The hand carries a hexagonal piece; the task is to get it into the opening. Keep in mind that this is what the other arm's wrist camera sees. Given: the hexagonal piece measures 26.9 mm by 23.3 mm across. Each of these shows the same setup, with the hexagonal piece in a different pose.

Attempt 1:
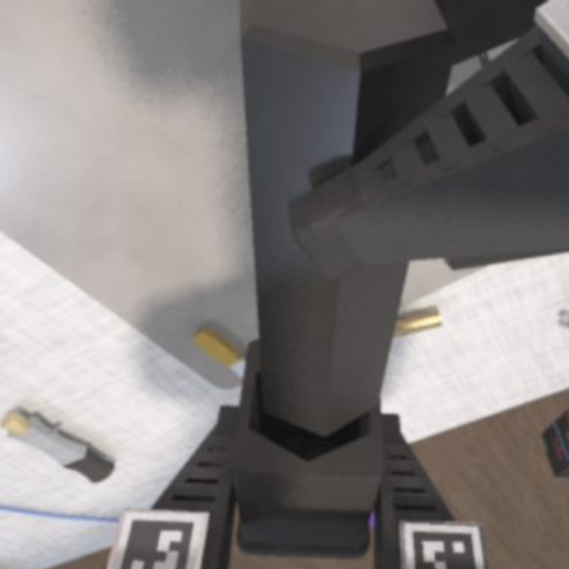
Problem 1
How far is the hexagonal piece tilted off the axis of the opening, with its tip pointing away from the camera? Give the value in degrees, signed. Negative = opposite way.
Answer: 1

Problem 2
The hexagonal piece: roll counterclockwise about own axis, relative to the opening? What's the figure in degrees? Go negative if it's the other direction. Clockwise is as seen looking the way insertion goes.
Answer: 7

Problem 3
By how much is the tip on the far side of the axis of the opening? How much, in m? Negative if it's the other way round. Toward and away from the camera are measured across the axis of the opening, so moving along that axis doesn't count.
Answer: 0.0019
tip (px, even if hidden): (318, 384)

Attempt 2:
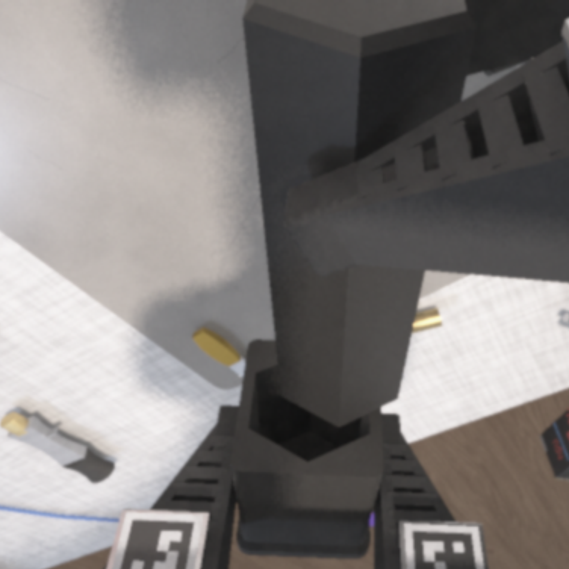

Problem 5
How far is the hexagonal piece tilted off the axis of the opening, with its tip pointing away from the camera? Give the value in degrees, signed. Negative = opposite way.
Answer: 4

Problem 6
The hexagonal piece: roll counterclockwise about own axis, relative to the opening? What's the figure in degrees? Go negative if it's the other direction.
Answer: 0

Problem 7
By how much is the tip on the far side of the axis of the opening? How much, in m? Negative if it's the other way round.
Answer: 0.0029
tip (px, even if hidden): (339, 372)

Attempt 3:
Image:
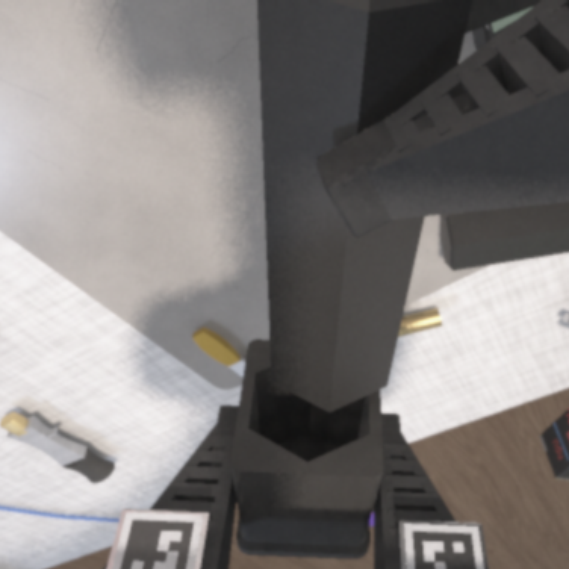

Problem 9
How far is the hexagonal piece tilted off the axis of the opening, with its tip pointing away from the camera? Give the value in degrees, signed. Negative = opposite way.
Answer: 0

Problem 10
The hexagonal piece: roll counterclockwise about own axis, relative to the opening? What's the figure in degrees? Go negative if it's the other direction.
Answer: 1

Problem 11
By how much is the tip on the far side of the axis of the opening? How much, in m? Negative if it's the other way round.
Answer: 0.0054
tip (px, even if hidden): (329, 362)

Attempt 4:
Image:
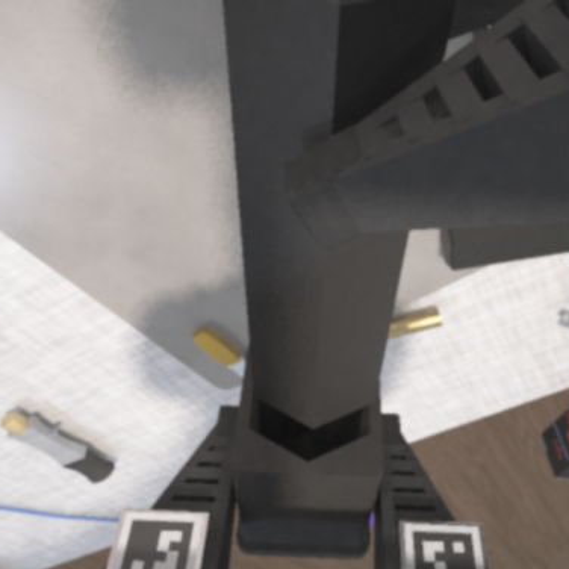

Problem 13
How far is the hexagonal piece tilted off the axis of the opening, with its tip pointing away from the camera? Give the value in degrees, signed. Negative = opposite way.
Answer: 0

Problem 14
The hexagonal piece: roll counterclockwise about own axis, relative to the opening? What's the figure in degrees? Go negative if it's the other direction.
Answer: 0

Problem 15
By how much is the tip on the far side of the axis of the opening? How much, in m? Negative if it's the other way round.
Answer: -0.0002
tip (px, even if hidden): (315, 375)

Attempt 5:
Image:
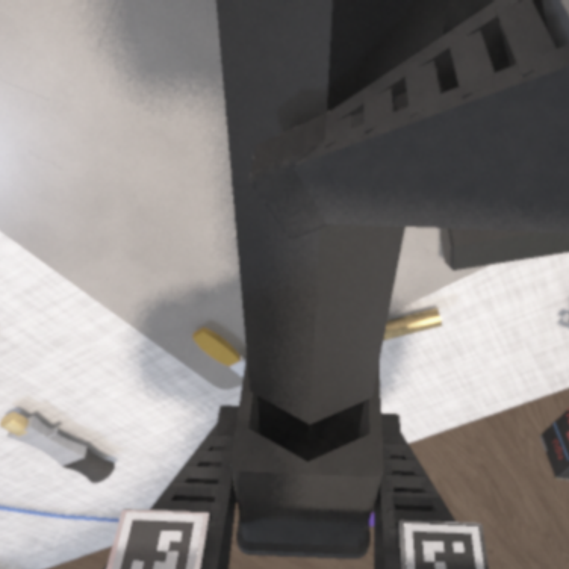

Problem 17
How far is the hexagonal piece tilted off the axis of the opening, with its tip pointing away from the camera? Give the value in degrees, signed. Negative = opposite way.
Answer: 0

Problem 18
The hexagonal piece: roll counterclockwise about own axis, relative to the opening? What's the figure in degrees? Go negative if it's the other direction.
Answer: 0

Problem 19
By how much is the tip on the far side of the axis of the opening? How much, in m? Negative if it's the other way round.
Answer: 0.0000
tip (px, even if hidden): (312, 370)

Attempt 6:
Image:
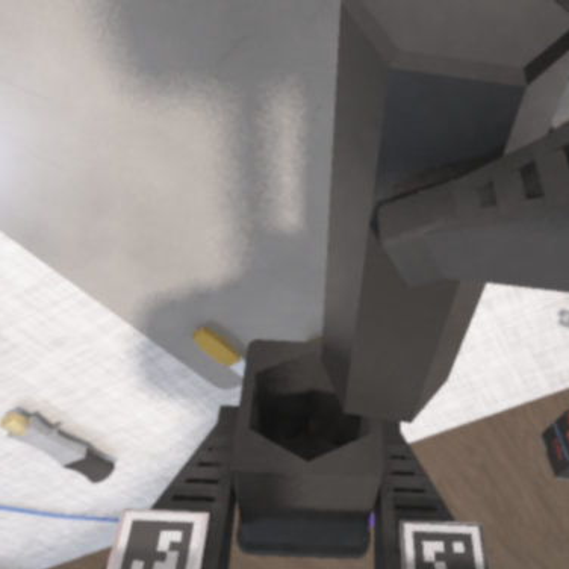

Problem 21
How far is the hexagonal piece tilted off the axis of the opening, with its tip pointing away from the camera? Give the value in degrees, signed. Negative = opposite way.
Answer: 5

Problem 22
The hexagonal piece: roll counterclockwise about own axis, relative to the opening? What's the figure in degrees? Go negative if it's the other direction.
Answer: 22

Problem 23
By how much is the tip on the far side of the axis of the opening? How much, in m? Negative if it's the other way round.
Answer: 0.0059
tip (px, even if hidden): (383, 372)

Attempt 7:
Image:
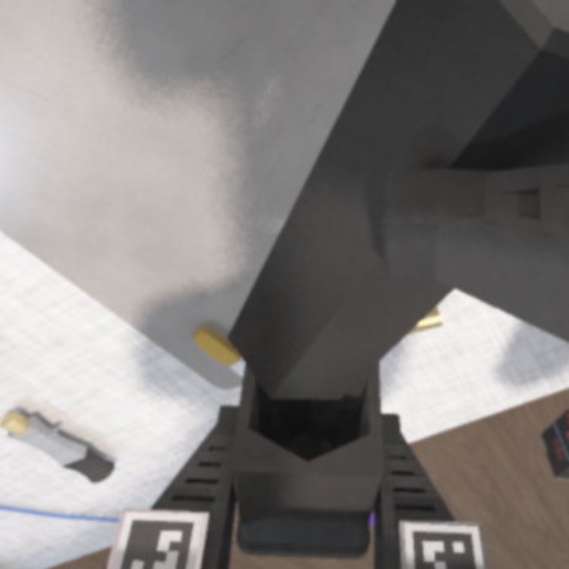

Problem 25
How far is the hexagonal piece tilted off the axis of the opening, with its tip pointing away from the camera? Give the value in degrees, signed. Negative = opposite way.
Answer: 11

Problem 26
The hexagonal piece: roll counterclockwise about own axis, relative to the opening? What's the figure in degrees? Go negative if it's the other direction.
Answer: -17

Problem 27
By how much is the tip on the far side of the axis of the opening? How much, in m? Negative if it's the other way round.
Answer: 0.0005
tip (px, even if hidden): (296, 344)
